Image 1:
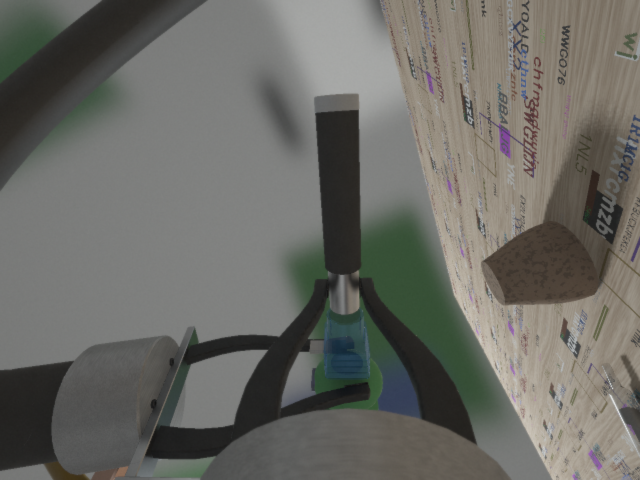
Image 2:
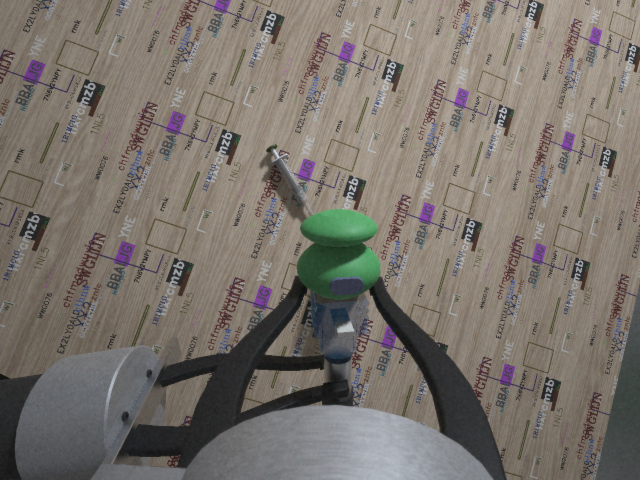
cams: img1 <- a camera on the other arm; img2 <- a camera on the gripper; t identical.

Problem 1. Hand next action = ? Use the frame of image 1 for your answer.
It's lined up and straight, so guide it straight on.
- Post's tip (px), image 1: (344, 305)
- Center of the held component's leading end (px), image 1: (344, 313)
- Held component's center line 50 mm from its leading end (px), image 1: (347, 372)
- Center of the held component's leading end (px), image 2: (337, 346)
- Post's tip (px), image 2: (337, 354)
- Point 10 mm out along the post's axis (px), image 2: (337, 341)
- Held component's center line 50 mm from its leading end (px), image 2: (338, 276)
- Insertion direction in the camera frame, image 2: [0.01, 0.95, 0.31]
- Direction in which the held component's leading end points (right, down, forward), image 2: [0.01, 0.95, 0.31]
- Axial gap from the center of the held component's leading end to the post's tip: 6 mm
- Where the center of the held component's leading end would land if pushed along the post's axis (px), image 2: (337, 354)
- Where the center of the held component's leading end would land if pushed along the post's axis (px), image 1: (344, 305)
